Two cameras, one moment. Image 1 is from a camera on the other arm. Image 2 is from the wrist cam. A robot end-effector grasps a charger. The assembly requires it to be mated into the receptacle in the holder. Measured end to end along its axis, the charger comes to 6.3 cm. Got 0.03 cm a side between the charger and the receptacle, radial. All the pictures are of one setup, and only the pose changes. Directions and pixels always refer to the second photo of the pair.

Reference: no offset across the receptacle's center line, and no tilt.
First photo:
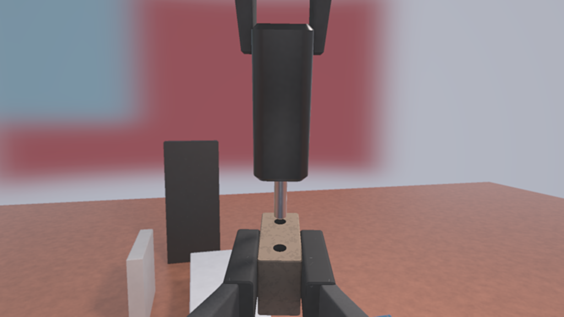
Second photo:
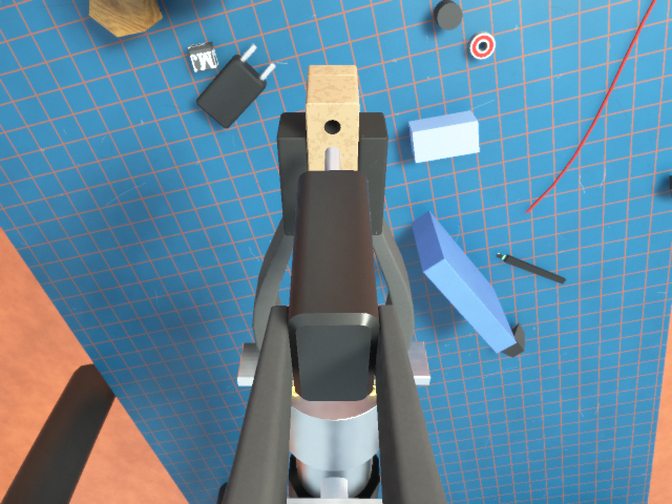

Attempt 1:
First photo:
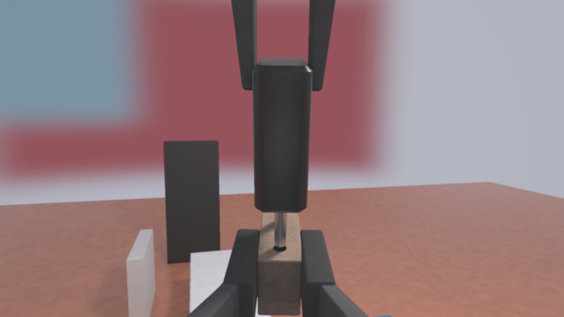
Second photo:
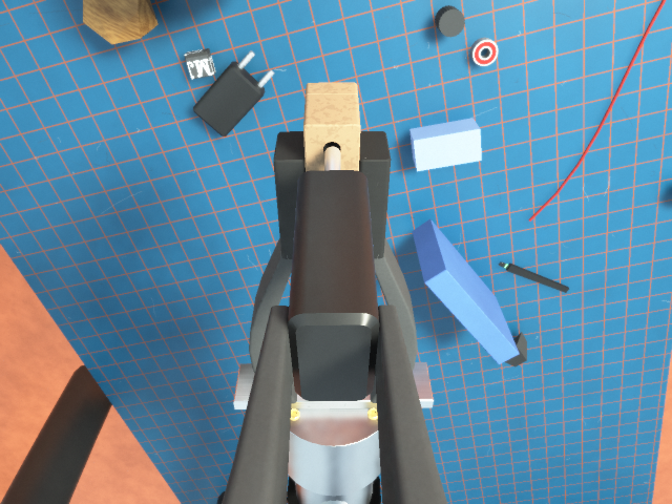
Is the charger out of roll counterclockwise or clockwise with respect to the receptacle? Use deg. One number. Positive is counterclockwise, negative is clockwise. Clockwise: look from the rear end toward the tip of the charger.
0.0
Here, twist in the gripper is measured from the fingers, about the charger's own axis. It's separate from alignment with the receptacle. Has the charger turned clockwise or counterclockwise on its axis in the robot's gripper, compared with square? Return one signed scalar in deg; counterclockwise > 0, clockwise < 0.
0.0
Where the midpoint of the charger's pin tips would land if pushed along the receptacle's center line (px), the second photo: (332, 176)
